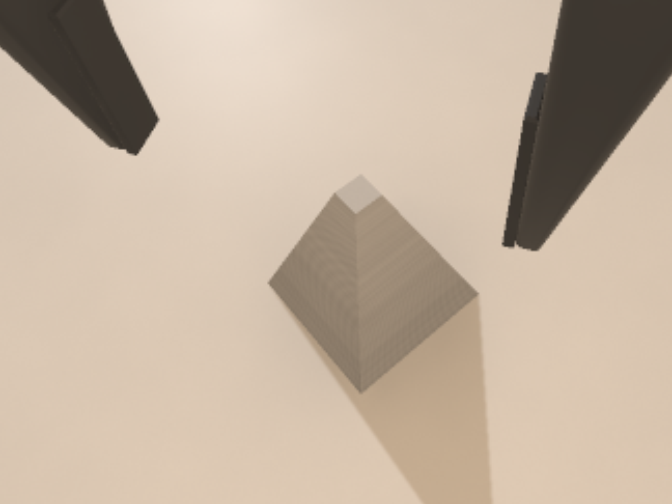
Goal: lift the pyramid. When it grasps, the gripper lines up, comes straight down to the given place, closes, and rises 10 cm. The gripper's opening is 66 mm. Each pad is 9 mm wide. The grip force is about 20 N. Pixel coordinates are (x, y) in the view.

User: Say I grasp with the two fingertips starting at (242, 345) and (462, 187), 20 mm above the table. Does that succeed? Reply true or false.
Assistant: true
